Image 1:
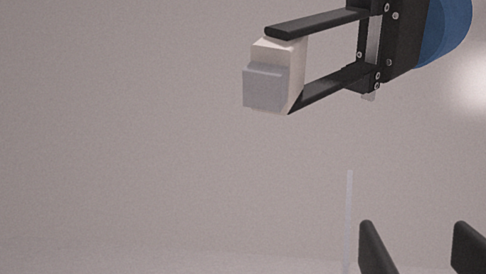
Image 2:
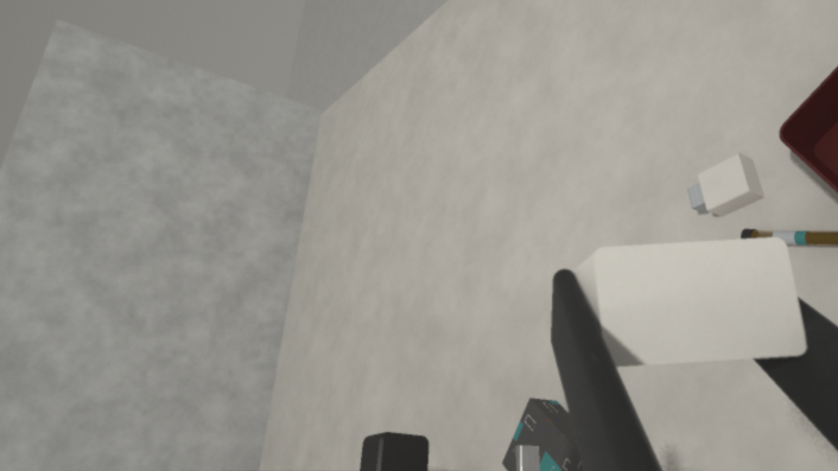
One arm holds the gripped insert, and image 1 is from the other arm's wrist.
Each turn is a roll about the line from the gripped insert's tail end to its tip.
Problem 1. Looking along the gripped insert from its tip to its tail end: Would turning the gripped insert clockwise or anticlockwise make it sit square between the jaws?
Anticlockwise

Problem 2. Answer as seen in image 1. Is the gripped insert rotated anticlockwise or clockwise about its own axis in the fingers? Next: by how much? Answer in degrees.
Clockwise, 4°

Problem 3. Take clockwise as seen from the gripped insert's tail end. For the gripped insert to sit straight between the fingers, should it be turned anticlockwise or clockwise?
Clockwise

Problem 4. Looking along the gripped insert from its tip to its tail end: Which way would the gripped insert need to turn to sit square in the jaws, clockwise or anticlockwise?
Anticlockwise

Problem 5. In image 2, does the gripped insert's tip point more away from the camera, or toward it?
Away
